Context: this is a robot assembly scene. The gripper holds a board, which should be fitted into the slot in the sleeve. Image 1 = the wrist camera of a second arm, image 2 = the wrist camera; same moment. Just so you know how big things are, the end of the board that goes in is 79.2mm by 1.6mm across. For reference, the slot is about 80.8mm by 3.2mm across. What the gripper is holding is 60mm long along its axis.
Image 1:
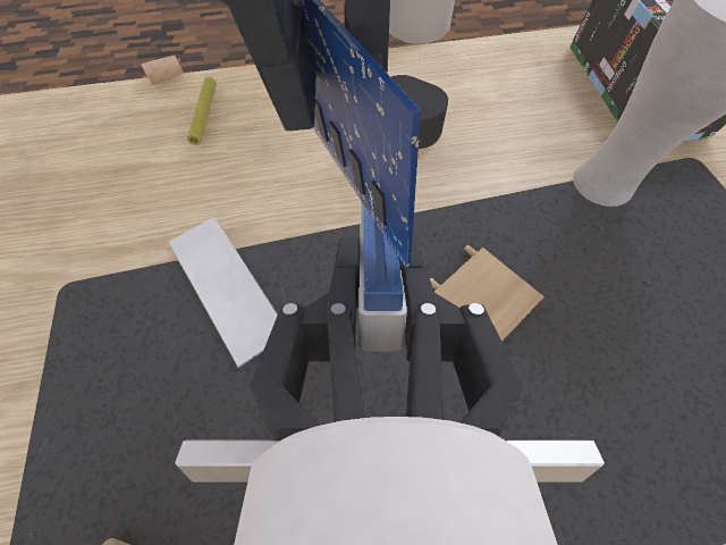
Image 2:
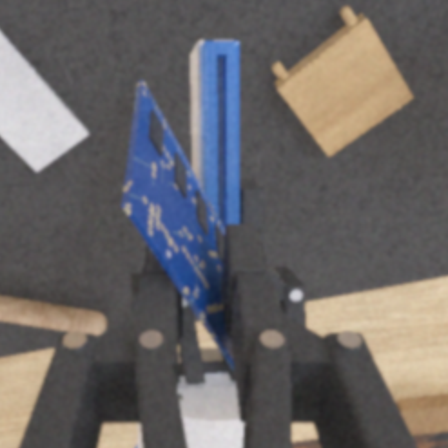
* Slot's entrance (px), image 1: [378, 225]
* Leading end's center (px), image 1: [352, 185]
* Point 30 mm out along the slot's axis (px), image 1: [380, 150]
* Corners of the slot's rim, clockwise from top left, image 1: [372, 188], [378, 188], [388, 283], [377, 283]
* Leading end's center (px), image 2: [201, 190]
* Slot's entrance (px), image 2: [222, 177]
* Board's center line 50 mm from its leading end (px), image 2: [207, 300]
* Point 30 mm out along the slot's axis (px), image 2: [240, 180]
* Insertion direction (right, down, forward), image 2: [-0.08, -0.21, 0.97]
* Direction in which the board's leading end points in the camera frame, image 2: [0.01, -0.68, 0.74]
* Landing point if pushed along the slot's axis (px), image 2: [193, 188]
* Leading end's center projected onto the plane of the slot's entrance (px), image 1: [353, 229]
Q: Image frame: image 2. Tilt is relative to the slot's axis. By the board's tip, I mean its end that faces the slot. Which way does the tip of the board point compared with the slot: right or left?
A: Right
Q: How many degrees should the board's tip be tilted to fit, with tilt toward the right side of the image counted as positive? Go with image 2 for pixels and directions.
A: -4.6°
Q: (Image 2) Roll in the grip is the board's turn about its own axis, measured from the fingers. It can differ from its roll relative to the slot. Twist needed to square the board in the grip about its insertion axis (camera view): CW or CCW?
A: CW
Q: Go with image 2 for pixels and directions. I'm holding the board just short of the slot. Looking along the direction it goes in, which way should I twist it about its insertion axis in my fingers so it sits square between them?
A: Clockwise
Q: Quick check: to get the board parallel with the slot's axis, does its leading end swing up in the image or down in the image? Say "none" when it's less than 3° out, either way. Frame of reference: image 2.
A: Down
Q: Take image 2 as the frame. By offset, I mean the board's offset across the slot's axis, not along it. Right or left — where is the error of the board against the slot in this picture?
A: Left
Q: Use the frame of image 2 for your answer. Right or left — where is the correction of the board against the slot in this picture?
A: Right
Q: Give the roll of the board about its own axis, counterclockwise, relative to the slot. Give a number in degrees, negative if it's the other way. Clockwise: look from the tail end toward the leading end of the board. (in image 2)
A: 26.5
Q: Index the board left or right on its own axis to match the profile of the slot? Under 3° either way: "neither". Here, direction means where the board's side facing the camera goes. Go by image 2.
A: Right
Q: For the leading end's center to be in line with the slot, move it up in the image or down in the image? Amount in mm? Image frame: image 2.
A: Up, 3.5 mm
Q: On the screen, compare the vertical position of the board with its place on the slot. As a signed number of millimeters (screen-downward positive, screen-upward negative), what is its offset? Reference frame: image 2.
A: +3.5 mm
